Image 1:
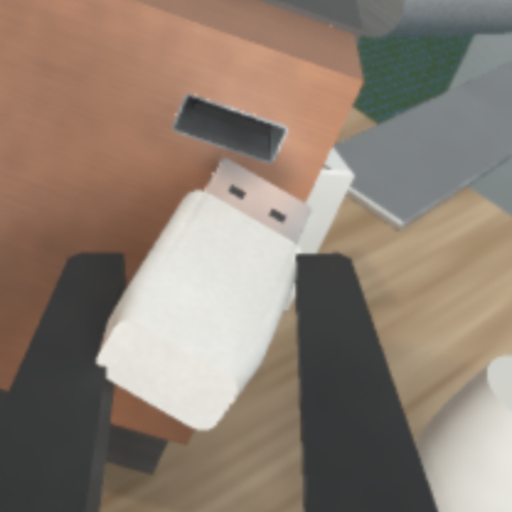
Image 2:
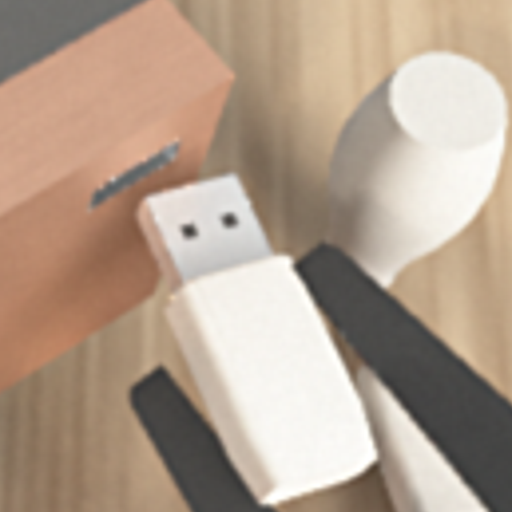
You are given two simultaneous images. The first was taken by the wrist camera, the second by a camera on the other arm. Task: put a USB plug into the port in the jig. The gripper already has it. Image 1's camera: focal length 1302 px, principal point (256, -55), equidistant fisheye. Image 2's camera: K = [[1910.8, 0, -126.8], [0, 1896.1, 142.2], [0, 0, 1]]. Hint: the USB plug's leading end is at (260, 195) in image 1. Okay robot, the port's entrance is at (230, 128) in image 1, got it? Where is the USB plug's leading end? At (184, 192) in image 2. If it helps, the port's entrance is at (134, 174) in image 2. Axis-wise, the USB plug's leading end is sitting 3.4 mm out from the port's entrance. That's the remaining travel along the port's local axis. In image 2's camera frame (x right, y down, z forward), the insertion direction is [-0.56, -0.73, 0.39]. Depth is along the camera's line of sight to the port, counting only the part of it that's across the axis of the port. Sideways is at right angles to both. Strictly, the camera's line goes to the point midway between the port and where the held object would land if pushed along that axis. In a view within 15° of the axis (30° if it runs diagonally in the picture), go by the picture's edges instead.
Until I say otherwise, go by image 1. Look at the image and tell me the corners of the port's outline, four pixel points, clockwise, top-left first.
(187, 95), (286, 128), (271, 161), (173, 129)
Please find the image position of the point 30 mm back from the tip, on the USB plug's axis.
(187, 334)
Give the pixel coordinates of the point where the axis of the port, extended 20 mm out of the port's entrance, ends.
(229, 219)
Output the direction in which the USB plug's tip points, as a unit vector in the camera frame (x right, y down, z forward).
[0.24, -0.29, 0.93]
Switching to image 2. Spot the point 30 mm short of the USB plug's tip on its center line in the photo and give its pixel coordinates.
(290, 421)
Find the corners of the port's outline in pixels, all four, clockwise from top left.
(94, 190), (179, 139), (172, 158), (89, 209)
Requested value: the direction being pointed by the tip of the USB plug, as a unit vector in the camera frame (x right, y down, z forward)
[-0.33, -0.85, 0.41]
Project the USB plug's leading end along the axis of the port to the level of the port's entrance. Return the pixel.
(167, 171)
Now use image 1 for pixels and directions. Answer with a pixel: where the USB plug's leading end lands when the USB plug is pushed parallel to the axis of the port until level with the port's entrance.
(260, 181)
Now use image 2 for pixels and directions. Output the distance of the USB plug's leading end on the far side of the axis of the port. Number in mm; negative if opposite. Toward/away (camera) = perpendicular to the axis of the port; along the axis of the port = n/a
+7.3
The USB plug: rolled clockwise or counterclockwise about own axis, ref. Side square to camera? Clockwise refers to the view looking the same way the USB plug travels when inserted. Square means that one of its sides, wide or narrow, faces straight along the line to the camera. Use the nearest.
clockwise
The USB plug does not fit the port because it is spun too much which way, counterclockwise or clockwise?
clockwise
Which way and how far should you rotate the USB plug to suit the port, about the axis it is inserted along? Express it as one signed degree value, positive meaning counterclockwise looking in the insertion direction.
+5°
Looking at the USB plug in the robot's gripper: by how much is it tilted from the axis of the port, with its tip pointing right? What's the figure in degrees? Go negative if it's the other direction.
+14
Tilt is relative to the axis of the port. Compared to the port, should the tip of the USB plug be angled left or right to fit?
Left.
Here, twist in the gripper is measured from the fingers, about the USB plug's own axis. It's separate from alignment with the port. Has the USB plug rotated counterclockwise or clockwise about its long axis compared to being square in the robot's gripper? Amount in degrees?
clockwise, 27 degrees
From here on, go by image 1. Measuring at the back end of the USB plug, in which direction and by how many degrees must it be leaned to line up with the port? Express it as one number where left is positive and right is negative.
-14°
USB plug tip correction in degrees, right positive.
-14
